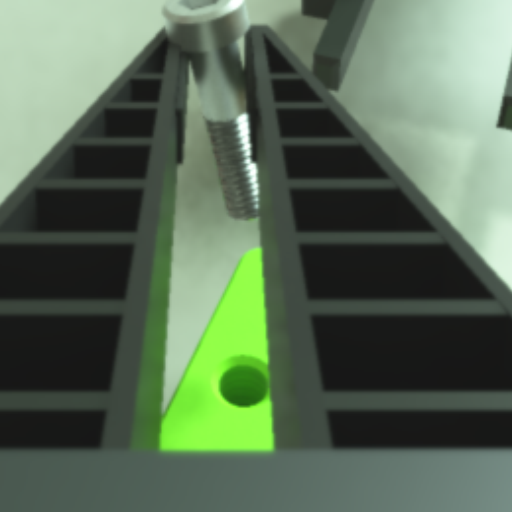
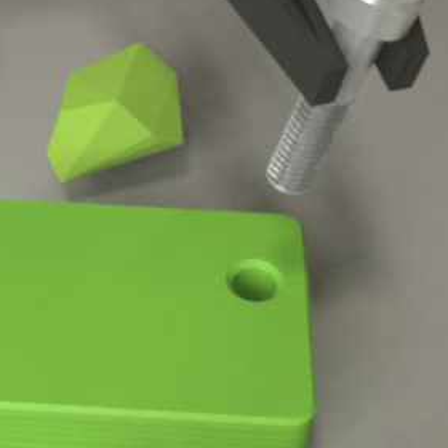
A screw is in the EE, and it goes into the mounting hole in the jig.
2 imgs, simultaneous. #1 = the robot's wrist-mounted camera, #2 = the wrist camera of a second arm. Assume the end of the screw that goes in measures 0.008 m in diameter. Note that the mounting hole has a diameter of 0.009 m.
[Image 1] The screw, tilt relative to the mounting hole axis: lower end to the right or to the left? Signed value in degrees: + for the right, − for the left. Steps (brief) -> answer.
Lower end at (249, 207)
30 mm back along its center line: (213, 52)
If it were straight, that would be at (253, 62)
The difference has a component of 39.9 px to the left
At about 6.64 px/mm, that's 39.9 / 6.64 = 6.0 mm
Its back end leans asin(6.0 / 30) = 12° that way, so its lower end points to the right
Final answer: 12
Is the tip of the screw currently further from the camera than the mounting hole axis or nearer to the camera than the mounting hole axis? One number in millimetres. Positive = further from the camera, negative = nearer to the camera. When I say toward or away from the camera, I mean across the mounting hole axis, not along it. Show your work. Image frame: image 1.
Image 1: lower end at (249, 207), mounting hole at (243, 381)
Image 2: lower end at (287, 178), mounting hole at (254, 280)
Let g be the gap along the axis, d the offset away from image 1's camera, and s the offset to the right in image 1
s ≈ 0.3 mm
In image 1 it looks 27.5 mm out along the axis: 0.59 g + 0.8 d = 27.5
In image 2 it looks 17.5 mm out along the axis: 0.67 g - 0.67 d - 0.31 s = 17.5
Solving: g = 34.9 mm, d = 8.6 mm
Final answer: 8.6
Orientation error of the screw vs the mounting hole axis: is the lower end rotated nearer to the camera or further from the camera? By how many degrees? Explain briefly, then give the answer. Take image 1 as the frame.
If it were straight, the screw would be seen about 45° from end-on
It's seen about 52° from end-on
Its back end leans 52 - 45 = 7° further from the camera, so its lower end points nearer to the camera
Final answer: nearer, 7°
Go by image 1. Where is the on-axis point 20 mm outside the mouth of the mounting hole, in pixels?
(245, 306)
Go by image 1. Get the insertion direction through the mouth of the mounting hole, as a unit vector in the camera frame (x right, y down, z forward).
[0.00, 0.81, 0.58]
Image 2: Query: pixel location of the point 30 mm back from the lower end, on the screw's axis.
(357, 34)
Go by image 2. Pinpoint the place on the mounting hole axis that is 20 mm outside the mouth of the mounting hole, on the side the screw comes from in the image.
(264, 207)
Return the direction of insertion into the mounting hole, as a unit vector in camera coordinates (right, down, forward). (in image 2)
[-0.03, 0.72, 0.69]
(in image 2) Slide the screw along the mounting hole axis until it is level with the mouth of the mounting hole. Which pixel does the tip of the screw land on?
(267, 312)
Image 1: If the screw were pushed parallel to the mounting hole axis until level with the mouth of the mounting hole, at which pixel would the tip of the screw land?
(246, 342)
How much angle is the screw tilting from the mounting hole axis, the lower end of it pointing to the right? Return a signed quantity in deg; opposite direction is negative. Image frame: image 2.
-13
